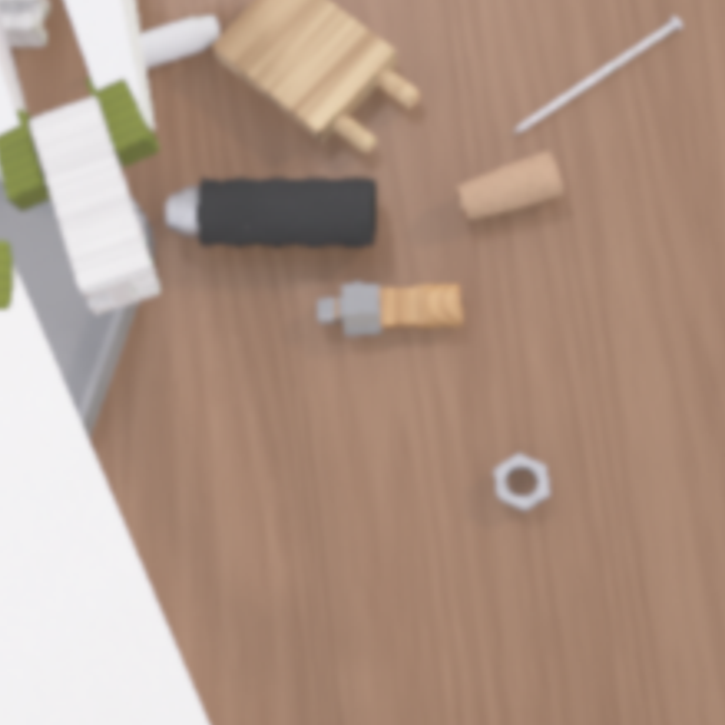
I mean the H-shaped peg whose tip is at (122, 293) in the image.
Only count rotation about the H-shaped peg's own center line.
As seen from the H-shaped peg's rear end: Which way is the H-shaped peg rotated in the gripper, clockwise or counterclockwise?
counterclockwise
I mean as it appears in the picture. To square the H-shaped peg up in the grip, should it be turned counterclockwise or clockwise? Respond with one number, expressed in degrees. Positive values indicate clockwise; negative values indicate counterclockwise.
-10
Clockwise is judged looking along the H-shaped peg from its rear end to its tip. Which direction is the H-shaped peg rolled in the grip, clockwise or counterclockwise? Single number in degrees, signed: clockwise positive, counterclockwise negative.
-10
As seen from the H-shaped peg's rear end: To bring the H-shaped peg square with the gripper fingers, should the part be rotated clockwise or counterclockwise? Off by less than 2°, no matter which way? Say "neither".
clockwise
